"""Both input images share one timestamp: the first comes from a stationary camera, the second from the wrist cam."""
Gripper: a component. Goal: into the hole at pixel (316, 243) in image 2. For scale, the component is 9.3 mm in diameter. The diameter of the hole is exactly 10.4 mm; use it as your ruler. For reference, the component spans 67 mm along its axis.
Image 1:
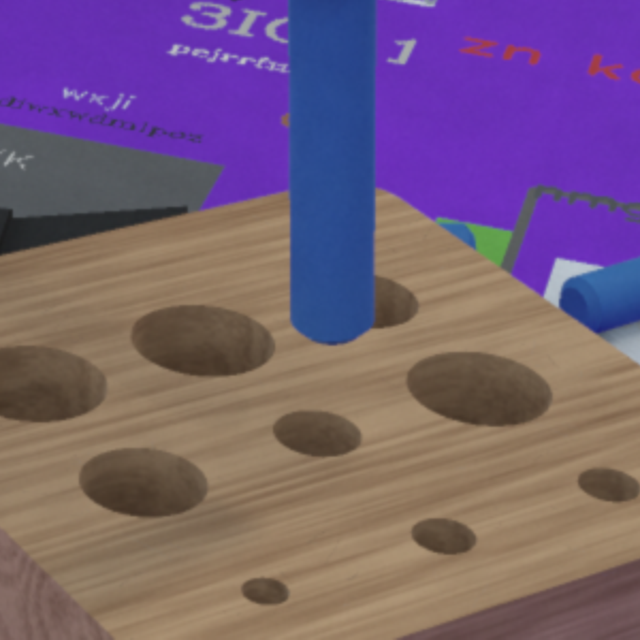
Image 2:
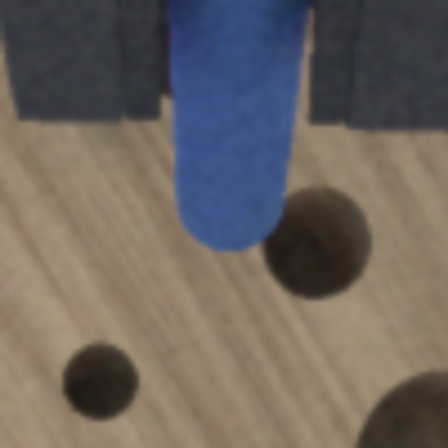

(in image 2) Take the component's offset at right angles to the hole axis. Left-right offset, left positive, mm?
9.4 mm

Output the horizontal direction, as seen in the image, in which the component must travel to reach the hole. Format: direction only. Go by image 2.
right

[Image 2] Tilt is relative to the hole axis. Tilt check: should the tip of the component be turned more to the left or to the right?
left

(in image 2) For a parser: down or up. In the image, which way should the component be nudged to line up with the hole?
down

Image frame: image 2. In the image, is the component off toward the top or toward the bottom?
Top

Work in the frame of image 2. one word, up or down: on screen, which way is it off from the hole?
up

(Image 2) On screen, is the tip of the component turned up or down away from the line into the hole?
down

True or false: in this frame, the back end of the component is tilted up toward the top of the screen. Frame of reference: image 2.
True

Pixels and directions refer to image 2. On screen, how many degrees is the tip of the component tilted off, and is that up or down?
6°, down
